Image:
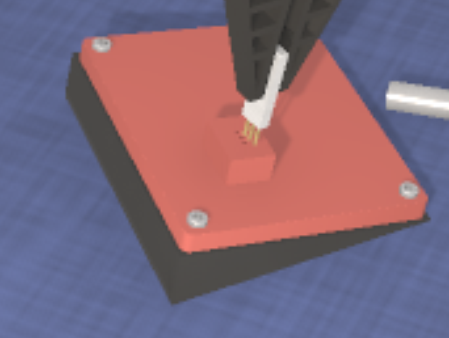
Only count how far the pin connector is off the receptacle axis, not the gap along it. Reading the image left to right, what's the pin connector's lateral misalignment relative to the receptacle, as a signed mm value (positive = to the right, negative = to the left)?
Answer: +2.6 mm
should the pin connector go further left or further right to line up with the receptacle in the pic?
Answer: further left
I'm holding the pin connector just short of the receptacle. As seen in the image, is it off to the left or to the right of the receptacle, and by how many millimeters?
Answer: To the right, 2.6 mm
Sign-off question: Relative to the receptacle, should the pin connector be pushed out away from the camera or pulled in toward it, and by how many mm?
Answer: Out away from the camera, 4.6 mm
